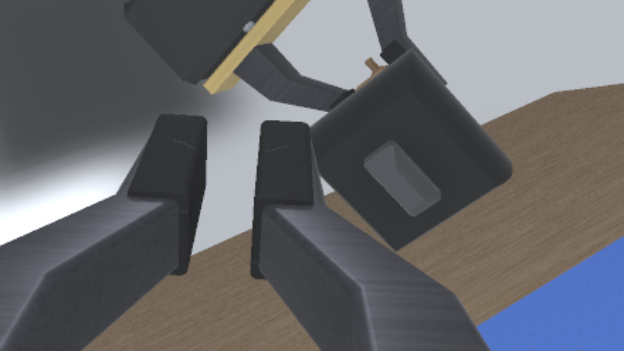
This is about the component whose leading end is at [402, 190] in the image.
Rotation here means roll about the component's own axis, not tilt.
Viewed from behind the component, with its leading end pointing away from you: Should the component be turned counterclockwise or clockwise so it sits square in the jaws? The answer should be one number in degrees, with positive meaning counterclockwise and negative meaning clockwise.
-7
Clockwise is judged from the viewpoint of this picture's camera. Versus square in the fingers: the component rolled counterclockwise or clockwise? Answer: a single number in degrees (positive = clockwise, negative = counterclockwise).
+7
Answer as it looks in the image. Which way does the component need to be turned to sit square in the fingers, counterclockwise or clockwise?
Counterclockwise
